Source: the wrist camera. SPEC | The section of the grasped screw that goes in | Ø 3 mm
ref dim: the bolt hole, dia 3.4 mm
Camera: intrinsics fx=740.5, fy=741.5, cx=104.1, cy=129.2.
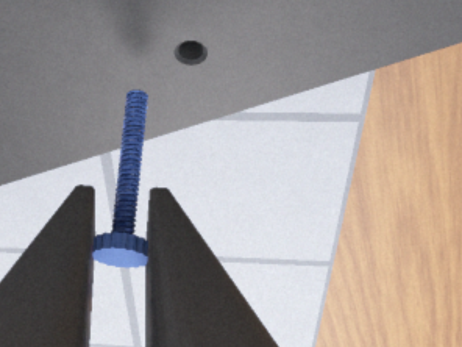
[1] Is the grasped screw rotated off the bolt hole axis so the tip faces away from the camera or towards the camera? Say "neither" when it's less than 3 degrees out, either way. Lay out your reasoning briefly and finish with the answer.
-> Tip at [137, 94]
20 mm back along its center line: [122, 236]
If it were straight, that would be at [121, 217]
The difference has a component of 22.5 px away from the camera
At about 4.8 px/mm, that's 22.5 / 4.8 = 4.7 mm
Its tail end leans asin(4.7 / 20) = 14° that way, so its tip points towards the camera
=> towards

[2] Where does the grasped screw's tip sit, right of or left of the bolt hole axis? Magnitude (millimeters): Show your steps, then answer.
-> Tip at [137, 94], bolt hole at [190, 52]
Gap along the axis ≈ 4.5 mm
Pushed straight in, it lands at [140, 71]
Its miss has a component of 48.6 px left
Scale that way ≈ 7.42 px/mm
Offset = 48.6 / 7.42 = 6.5 mm
=> 6.5 mm left

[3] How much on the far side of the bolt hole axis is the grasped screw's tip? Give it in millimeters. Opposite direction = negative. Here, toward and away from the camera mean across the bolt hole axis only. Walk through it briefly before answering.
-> Tip at [137, 94], bolt hole at [190, 52]
Gap along the axis ≈ 4.5 mm
Pushed straight in, it lands at [140, 71]
Its miss has a component of 23.1 px away from the camera
Scale that way ≈ 5.45 px/mm
Offset = 23.1 / 5.45 = 4.2 mm
=> 4.2

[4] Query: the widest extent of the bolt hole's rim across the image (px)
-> 26

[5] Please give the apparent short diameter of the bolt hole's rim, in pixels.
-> 19

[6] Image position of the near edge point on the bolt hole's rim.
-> [192, 43]

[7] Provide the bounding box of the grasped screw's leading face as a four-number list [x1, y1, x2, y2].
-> [126, 89, 148, 100]

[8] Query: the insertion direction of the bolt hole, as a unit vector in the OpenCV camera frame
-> [0.12, -0.74, 0.66]

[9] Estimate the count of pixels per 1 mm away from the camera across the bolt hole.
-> 5.6

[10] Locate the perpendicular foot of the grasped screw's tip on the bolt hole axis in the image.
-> [189, 76]

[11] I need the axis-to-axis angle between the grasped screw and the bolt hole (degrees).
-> 14

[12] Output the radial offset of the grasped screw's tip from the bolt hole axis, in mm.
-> 7.8
